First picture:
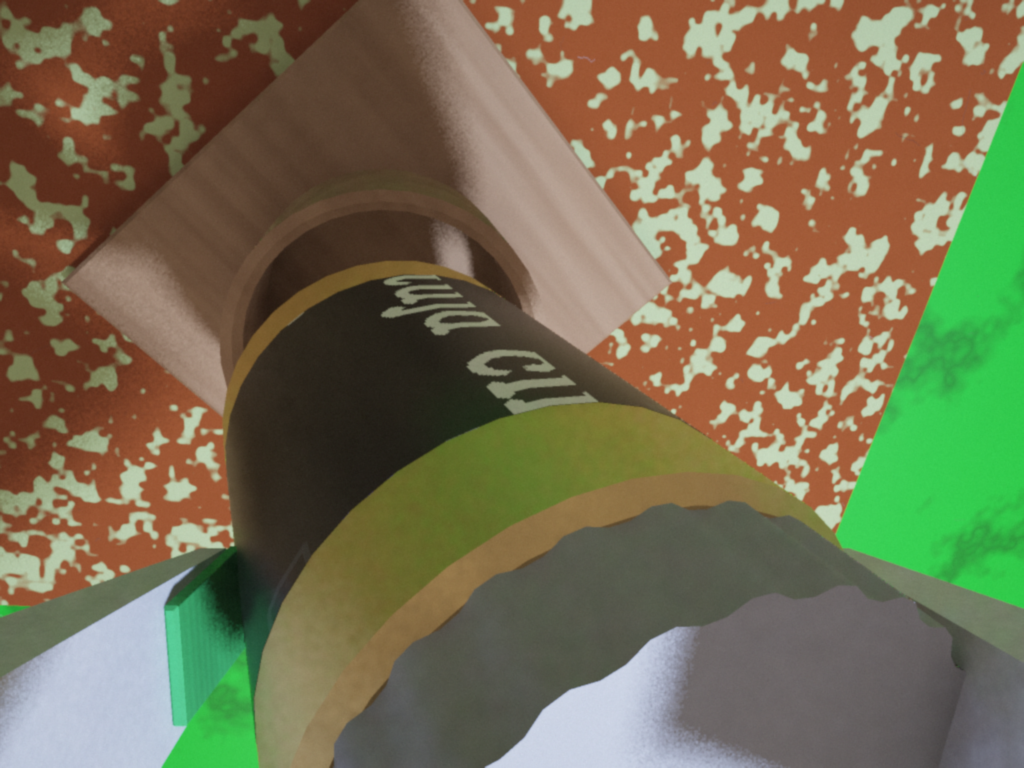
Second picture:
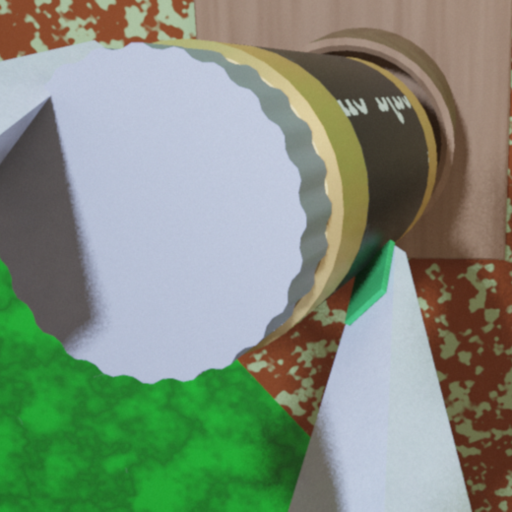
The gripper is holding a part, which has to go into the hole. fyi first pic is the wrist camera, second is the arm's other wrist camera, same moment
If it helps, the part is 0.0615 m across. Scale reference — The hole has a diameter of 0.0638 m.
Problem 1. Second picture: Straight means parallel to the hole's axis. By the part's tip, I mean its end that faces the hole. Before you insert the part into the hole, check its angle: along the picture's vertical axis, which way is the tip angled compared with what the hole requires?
Down

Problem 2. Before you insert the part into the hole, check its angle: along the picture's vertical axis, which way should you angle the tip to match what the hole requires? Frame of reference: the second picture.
Up

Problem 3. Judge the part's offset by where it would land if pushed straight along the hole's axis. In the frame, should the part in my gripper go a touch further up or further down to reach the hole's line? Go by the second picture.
down

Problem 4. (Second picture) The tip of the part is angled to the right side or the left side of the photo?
It is angled to the right side.

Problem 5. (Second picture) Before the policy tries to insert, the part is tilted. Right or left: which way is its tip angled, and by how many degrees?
Right, 9.5 degrees

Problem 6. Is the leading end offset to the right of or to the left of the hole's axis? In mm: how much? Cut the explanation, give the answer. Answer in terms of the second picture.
1.8 mm right
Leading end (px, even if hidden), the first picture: [393, 416]
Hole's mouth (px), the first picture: [390, 354]
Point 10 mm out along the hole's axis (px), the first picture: [390, 370]
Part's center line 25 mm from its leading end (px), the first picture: [430, 475]
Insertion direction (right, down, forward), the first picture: [-0.18, -0.37, 0.91]
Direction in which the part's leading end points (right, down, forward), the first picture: [-0.39, -0.35, 0.85]
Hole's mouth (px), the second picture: [348, 144]
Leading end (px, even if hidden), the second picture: [339, 157]
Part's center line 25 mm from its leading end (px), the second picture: [308, 167]
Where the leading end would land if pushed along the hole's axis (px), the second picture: [353, 137]
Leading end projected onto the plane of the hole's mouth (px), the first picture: [391, 367]

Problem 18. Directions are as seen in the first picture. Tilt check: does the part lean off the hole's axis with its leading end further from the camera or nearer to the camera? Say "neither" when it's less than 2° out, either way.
neither
